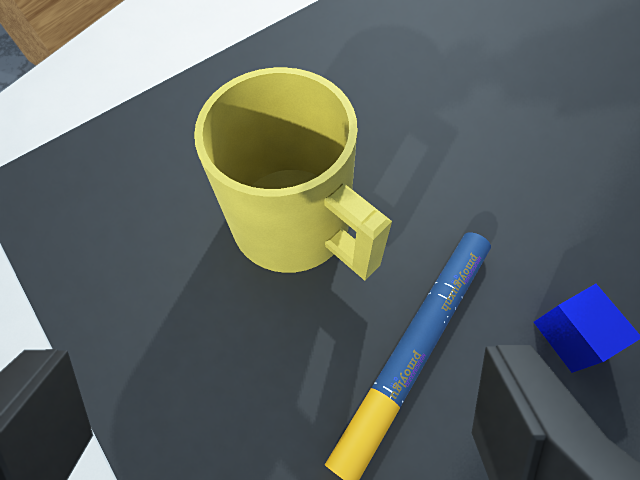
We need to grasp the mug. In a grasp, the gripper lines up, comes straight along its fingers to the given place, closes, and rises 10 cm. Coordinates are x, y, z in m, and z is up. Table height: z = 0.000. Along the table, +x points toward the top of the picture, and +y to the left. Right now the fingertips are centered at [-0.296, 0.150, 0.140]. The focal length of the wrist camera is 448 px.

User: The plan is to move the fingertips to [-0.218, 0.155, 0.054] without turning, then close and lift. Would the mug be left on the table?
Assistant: Yes.

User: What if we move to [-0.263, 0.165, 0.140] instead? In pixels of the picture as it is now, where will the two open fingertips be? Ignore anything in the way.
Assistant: [49, 247] and [389, 243]

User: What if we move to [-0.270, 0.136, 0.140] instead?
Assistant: [166, 274] and [518, 270]

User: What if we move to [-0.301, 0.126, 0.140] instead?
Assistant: [196, 422] and [605, 419]

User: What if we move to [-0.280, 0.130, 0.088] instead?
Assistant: [235, 362] and [483, 360]

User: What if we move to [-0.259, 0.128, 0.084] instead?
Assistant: [247, 305] and [476, 303]

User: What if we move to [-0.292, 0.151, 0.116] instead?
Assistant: [127, 391] and [442, 389]
